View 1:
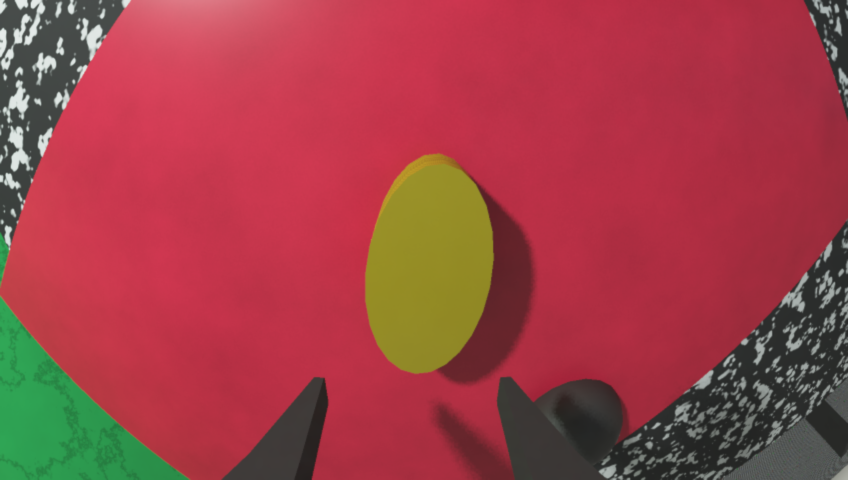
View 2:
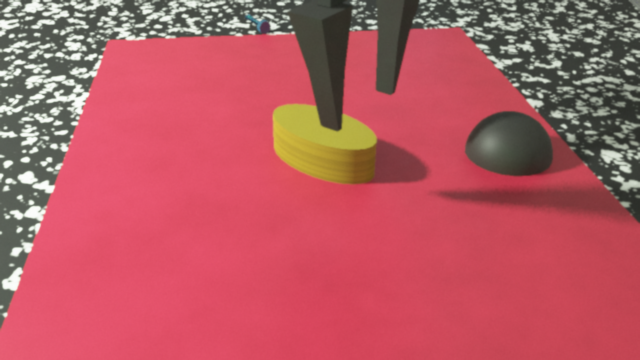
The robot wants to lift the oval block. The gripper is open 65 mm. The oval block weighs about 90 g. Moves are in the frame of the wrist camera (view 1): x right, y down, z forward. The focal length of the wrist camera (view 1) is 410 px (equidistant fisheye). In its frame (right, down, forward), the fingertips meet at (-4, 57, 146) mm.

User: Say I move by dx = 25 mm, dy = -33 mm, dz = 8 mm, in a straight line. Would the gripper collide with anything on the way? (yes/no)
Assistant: no

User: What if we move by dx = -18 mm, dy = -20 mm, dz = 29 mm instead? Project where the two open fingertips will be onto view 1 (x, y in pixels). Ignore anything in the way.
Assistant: (300, 323) and (447, 324)
